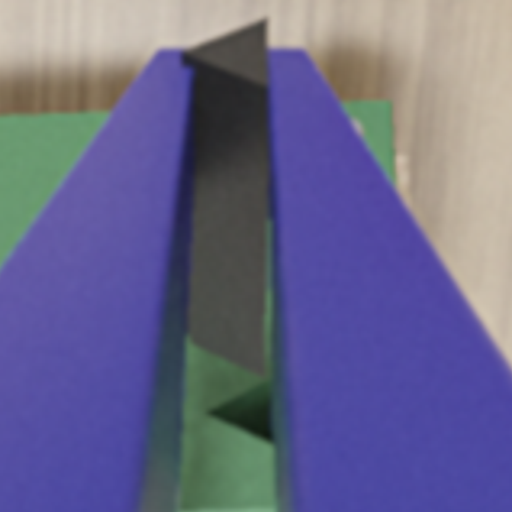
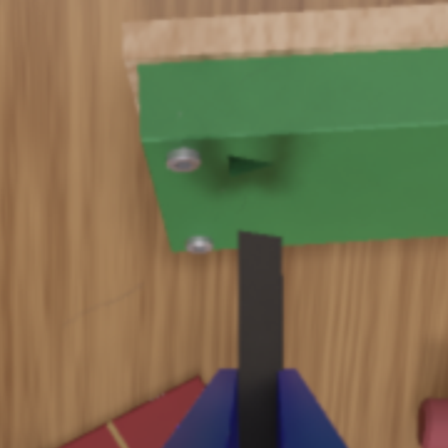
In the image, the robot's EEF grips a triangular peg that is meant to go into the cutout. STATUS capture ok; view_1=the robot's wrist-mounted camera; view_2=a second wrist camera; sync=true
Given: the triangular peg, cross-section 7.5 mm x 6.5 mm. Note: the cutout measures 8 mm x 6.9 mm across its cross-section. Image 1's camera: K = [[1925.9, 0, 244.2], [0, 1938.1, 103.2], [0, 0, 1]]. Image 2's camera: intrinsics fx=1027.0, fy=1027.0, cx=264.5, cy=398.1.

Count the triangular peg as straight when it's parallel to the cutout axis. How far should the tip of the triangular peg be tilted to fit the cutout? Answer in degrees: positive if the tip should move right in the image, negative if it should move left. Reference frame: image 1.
+4°
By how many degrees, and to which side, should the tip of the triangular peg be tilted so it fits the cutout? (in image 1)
4° to the right
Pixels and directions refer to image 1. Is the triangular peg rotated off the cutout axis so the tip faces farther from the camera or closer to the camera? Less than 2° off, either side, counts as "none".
Closer
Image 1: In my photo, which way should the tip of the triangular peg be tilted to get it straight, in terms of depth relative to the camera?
Away from the camera
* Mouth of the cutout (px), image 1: [254, 411]
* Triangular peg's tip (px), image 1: [240, 343]
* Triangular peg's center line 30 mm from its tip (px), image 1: [239, 91]
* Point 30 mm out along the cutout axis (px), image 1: [233, 209]
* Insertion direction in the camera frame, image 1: [0.06, 0.64, 0.76]
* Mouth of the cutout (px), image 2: [244, 165]
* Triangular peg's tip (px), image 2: [253, 236]
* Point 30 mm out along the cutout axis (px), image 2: [256, 362]
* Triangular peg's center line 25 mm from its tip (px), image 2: [253, 407]
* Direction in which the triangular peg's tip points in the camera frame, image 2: [0.00, -0.99, 0.11]
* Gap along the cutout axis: 11.2 mm
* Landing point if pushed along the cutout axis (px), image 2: [248, 165]
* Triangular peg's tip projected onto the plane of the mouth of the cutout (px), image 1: [247, 412]
